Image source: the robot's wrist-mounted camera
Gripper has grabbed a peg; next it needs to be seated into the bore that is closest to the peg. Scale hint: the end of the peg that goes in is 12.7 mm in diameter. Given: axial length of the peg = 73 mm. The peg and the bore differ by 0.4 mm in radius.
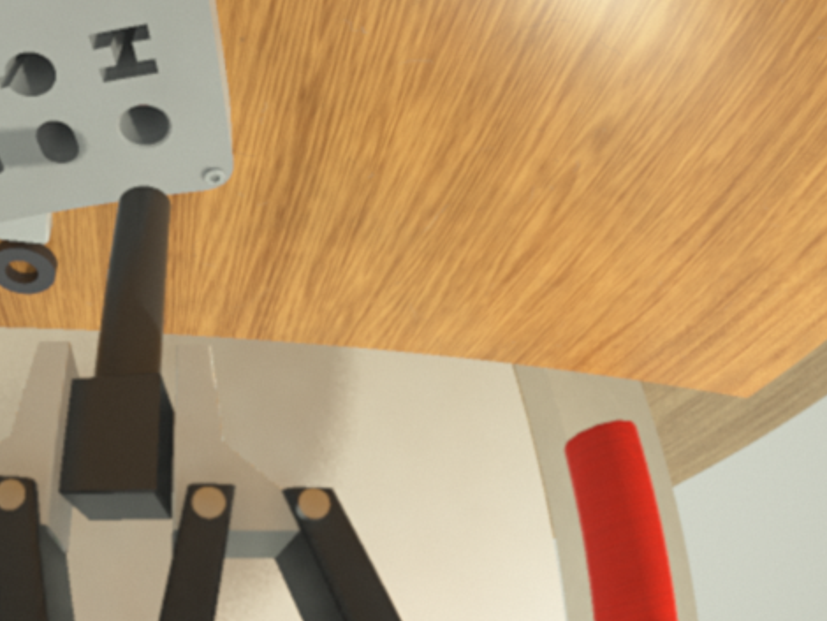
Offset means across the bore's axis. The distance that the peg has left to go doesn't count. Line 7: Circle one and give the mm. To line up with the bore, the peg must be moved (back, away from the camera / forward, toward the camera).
Forward, toward the camera, 5.3 mm
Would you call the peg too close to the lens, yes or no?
No
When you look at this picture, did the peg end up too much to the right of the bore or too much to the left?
right
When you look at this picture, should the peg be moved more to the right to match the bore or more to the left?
left
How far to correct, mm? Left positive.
2.9 mm
